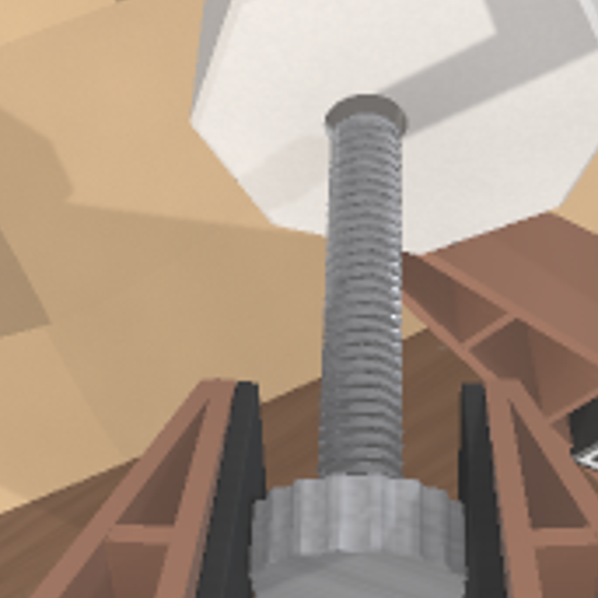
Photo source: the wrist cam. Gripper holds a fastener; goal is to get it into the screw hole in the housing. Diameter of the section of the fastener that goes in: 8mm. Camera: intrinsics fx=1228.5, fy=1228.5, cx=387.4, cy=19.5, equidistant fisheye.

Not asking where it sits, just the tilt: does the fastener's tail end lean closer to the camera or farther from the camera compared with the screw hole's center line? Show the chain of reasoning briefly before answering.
If it were straight, the fastener would be seen about 44° from end-on
It's seen about 48° from end-on
Its tail end leans 48 - 44 = 4° farther from the camera, so its tip points closer to the camera
Answer: farther
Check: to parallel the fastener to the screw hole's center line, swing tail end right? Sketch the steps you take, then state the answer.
Tip at (366, 135)
50 mm back along its center line: (358, 556)
If it were straight, that would be at (383, 541)
The difference has a component of 25.6 px left
At about 11.65 px/mm, that's 25.6 / 11.65 = 2.2 mm
Its tail end leans asin(2.2 / 50) = 3° that way, so its tip points right
Answer: yes
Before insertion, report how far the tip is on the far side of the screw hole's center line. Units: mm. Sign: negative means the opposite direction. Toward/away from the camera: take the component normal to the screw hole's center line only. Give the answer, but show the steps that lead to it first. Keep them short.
Tip at (366, 135), screw hole at (365, 124)
Gap along the axis ≈ 1.3 mm
Pushed straight in, it lands at (365, 127)
Its miss has a component of 2.8 px farther from the camera
Scale that way ≈ 6.43 px/mm
Offset = 2.8 / 6.43 = 0.4 mm
Answer: 0.4
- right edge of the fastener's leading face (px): (400, 135)
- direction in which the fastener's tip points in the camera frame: [0.00, -0.68, 0.74]
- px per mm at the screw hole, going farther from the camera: 6.4
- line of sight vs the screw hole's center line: 44°
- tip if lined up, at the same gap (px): (366, 132)
